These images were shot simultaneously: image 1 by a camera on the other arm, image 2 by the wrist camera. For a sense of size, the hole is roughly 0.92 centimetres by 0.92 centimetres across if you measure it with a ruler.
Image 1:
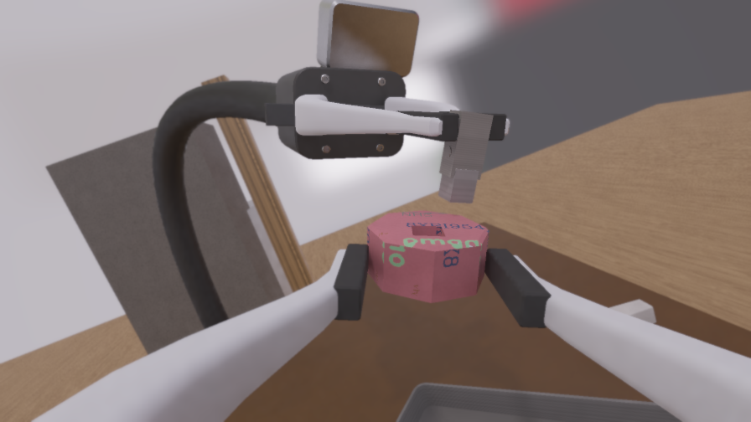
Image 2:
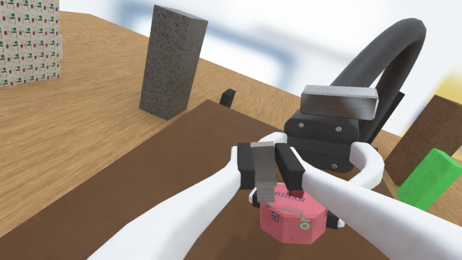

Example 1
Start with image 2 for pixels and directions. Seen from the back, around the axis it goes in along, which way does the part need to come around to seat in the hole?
Clockwise
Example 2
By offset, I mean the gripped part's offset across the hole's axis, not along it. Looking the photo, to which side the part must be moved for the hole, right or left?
Right
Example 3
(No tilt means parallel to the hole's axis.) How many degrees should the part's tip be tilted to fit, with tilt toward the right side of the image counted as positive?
-6°
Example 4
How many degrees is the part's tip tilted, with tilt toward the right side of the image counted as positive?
6°
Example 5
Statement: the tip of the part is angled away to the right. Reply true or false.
true
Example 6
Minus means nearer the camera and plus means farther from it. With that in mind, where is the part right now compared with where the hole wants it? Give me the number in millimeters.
-17.3 mm
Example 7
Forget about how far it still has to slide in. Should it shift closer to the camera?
No
